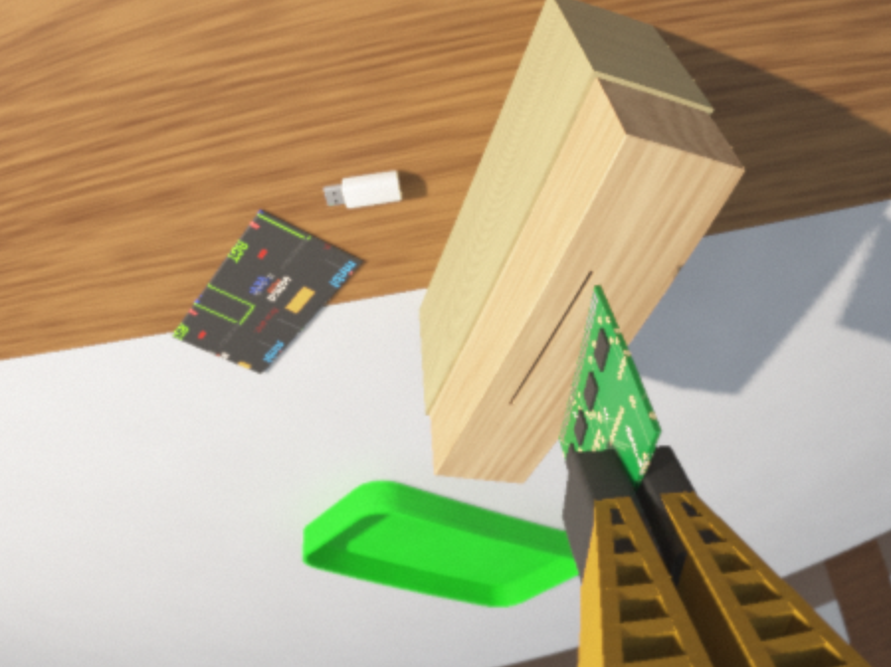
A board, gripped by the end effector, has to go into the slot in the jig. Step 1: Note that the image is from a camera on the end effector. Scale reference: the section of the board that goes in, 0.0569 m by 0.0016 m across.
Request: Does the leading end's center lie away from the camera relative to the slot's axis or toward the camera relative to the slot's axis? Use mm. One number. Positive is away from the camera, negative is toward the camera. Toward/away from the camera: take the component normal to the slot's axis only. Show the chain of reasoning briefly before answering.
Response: Leading end at (577, 369), slot at (548, 344)
Gap along the axis ≈ 17.2 mm
Pushed straight in, it lands at (565, 319)
Its miss has a component of 20.5 px toward the camera
Scale that way ≈ 2.37 px/mm
Offset = 20.5 / 2.37 = 8.6 mm
Answer: -8.6
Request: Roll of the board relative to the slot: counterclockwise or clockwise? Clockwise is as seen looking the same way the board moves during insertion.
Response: counterclockwise
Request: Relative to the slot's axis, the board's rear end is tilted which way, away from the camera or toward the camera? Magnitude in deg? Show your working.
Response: Leading end at (577, 369)
20 mm back along its center line: (599, 431)
If it were straight, that would be at (593, 434)
The difference has a component of 1.5 px toward the camera
At about 2.23 px/mm, that's 1.5 / 2.23 = 0.7 mm
Its rear end leans asin(0.7 / 20) = 2° that way, so its leading end points away from the camera
Answer: toward, 2°
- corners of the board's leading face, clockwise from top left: (593, 287), (599, 286), (564, 435), (558, 435)
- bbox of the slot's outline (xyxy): [508, 271, 595, 404]
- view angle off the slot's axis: 51°
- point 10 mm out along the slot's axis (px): (554, 372)
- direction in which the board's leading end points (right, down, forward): [-0.08, -0.63, 0.77]
